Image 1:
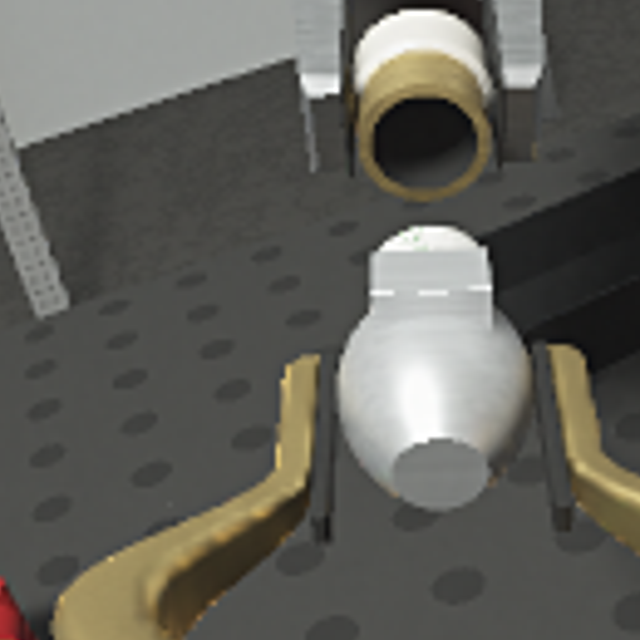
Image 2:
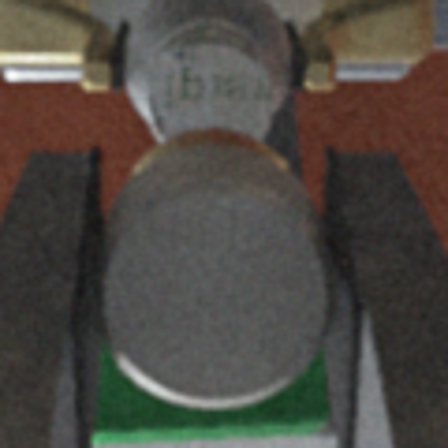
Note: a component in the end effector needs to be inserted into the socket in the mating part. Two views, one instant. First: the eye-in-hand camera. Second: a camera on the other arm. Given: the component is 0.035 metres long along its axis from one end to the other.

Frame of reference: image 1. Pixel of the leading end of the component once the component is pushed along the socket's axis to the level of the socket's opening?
x=426, y=181
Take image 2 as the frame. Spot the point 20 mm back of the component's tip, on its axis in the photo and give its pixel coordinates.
x=208, y=66
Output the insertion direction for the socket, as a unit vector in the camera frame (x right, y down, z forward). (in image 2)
[0.00, 0.30, -0.95]
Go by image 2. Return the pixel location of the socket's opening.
x=211, y=214
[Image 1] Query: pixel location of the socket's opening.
x=424, y=143
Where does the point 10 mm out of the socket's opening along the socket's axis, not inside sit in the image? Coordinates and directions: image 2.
x=210, y=185
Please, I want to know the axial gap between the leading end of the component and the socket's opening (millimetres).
22.8
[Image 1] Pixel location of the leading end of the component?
x=430, y=273
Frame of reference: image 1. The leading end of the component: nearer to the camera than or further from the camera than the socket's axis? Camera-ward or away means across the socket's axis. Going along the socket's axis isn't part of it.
further
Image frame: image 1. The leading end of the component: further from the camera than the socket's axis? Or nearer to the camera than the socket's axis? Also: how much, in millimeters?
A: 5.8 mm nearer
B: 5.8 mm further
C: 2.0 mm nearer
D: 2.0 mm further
B
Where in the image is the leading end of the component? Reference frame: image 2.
x=209, y=103
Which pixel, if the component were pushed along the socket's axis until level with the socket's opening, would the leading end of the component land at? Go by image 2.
x=212, y=158
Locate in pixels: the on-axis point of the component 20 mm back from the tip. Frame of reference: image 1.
x=435, y=376
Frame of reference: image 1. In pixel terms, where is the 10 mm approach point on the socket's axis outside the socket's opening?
x=426, y=180
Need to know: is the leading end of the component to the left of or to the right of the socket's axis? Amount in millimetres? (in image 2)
0.2 mm right
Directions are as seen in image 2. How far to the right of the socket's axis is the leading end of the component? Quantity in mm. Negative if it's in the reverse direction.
0.2
